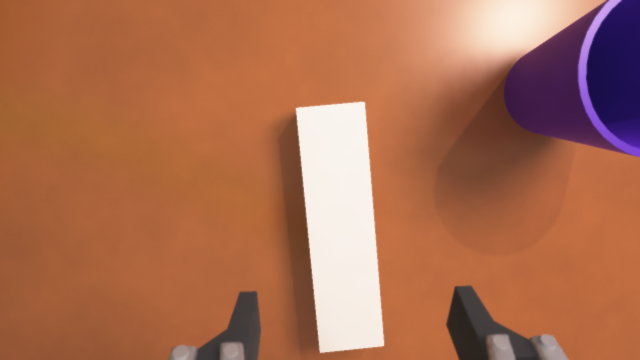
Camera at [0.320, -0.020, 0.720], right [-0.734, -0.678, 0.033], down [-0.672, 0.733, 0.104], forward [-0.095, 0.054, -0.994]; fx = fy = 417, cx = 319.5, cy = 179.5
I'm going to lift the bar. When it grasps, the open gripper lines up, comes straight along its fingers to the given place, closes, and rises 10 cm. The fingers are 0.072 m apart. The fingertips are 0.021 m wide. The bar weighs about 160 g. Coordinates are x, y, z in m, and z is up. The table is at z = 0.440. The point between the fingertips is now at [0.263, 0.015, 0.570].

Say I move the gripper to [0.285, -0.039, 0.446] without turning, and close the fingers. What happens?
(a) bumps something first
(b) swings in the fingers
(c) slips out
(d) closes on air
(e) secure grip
a
